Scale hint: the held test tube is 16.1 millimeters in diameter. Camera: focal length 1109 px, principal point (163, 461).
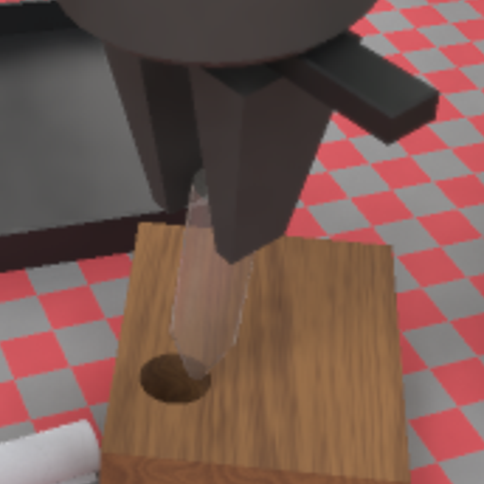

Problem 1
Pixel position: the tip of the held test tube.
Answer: (196, 373)
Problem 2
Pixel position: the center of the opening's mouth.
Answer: (175, 378)
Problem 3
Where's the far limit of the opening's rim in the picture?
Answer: (177, 353)
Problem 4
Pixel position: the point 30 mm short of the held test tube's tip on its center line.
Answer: (212, 283)
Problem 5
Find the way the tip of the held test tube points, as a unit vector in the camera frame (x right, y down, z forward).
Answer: [-0.10, 0.62, 0.78]
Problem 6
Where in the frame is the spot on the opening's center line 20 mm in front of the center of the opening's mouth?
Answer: (180, 318)
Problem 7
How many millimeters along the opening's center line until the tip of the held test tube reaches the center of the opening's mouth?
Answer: 3.2 mm
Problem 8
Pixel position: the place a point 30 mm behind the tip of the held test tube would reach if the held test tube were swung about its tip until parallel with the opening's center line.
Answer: (205, 278)
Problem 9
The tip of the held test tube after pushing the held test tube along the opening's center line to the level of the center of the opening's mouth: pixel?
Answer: (195, 382)
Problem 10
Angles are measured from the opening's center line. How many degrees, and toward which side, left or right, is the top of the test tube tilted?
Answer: 3 degrees, right
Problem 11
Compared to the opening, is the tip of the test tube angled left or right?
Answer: Left.
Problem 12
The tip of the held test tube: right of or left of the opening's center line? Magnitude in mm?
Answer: right, 5.0 mm
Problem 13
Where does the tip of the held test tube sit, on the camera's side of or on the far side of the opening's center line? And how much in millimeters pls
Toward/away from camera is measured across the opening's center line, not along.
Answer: camera's side, 0.9 mm
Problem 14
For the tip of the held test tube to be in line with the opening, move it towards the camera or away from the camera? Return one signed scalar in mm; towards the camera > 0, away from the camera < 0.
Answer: -0.9
